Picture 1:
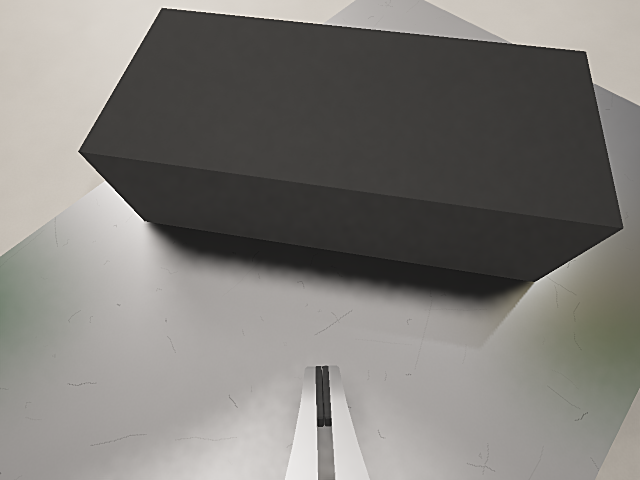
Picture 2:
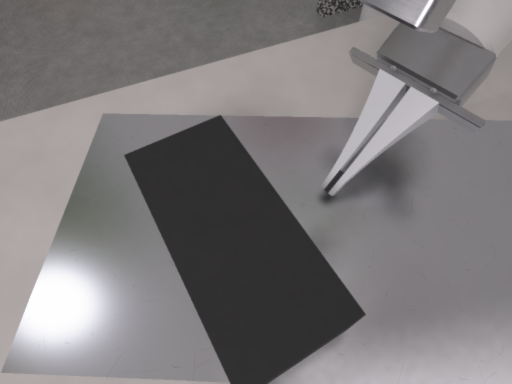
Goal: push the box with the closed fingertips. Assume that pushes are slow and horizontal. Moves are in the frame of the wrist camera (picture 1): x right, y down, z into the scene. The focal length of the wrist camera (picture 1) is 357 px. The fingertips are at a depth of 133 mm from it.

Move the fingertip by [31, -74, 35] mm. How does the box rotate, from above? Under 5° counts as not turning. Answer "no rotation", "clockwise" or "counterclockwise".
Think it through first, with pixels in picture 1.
The push goes from [322, 369] to [386, 186].
In picture 1, it goes mostly up.
The center of mass is at [346, 143]. Projected to the push's height, it's at [344, 168].
The push's line passes right of the center of mass.
Pushing up, right of the center of mass, turns it counterclockwise.
Answer: counterclockwise
